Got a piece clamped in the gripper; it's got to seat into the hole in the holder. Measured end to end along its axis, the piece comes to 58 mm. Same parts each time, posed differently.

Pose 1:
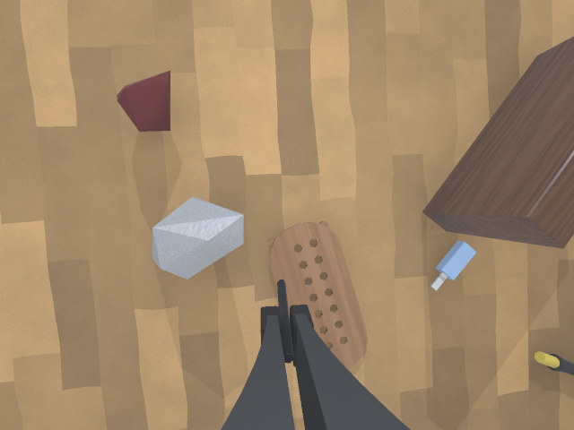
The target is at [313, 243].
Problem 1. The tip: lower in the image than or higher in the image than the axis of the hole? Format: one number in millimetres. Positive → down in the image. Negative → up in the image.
22

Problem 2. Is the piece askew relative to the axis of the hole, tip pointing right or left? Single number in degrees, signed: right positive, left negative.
2
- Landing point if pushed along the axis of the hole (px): [280, 281]
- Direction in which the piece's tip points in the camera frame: [-0.06, -0.26, 0.96]

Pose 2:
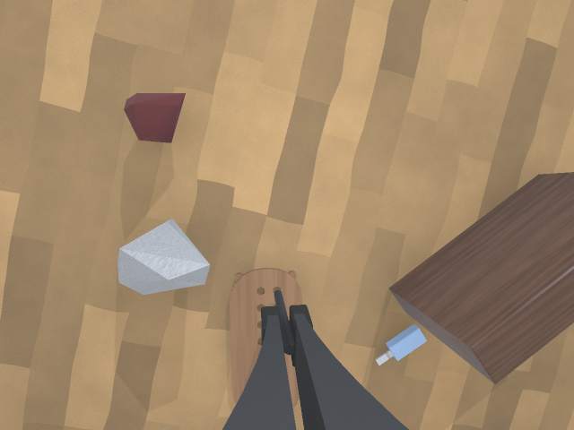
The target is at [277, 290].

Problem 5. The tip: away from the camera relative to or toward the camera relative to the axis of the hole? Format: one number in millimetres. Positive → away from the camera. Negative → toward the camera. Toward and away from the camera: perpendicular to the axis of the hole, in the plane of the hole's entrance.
0

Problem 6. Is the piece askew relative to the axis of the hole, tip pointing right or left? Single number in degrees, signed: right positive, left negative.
0
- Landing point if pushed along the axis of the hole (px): [277, 290]
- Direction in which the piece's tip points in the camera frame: [-0.11, -0.08, 0.99]

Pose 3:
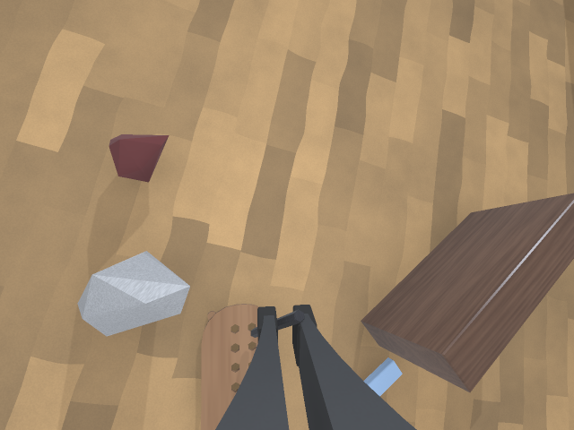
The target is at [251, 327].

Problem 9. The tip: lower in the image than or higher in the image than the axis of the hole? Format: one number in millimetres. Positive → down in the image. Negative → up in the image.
1

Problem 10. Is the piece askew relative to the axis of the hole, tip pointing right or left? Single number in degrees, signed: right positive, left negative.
-10
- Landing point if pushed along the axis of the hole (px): [252, 329]
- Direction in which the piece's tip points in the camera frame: [-0.39, 0.45, 0.80]
